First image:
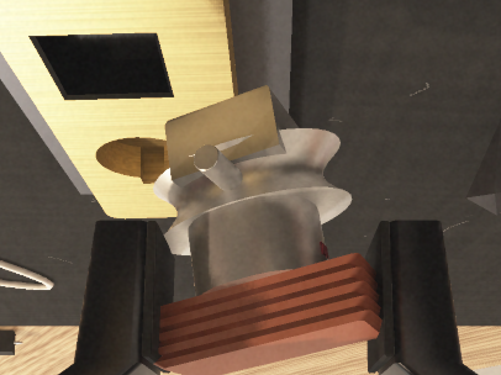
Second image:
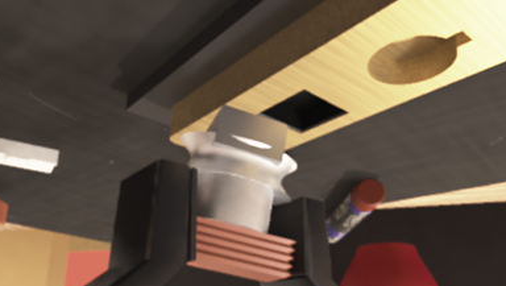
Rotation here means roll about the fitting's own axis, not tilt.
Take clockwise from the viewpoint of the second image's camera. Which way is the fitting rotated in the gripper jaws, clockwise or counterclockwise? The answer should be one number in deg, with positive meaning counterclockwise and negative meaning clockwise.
+21.0
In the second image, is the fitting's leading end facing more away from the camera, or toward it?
Away
